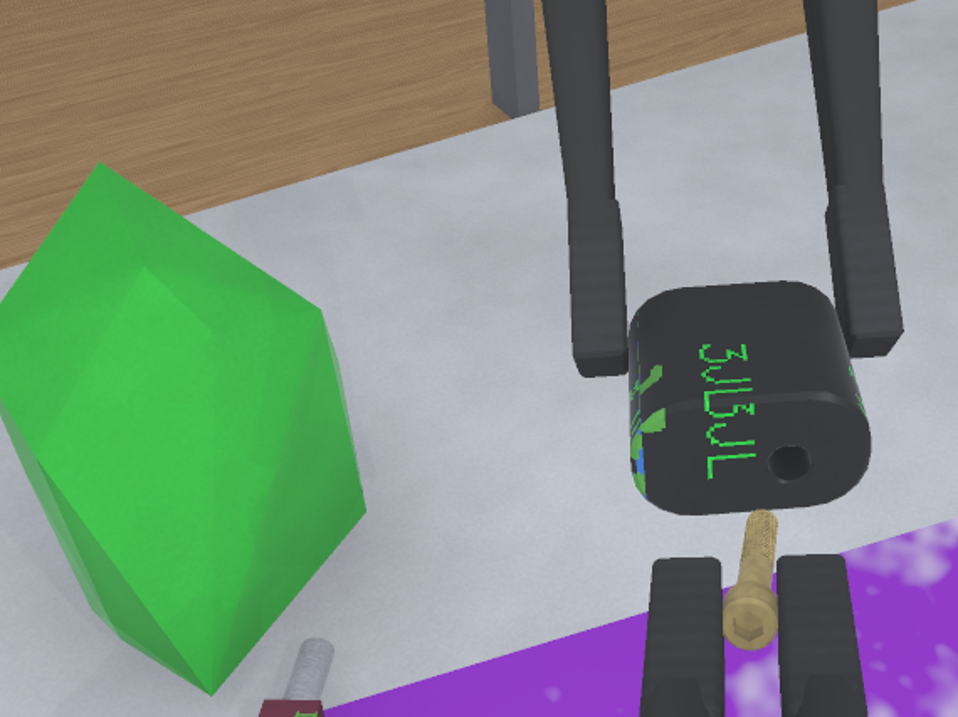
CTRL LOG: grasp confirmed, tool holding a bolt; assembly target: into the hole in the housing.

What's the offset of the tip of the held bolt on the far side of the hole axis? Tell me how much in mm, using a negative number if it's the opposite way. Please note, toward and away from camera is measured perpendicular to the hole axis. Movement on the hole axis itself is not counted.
-0.6
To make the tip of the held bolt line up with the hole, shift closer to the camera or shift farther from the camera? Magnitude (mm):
0.6 mm farther
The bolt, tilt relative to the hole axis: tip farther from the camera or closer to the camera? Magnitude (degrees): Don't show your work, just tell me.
15.5° farther
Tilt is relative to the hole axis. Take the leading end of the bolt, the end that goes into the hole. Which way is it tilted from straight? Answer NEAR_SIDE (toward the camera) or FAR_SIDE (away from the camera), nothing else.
FAR_SIDE
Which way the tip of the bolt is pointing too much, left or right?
It points too much to the right.
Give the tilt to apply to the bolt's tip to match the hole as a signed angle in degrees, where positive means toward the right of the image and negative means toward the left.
-7.7°
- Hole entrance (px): x=790, y=464
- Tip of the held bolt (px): x=762, y=523
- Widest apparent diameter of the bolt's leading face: 32 px
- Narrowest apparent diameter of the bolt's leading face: 29 px
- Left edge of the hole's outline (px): x=768, y=468
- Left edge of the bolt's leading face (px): x=746, y=524
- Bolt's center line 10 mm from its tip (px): x=754, y=581
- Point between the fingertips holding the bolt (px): x=750, y=611
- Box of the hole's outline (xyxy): [768, 447, 811, 481]
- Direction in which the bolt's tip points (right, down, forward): [0.10, -0.19, 0.98]
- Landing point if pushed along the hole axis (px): x=753, y=466
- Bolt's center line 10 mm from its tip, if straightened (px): x=774, y=605
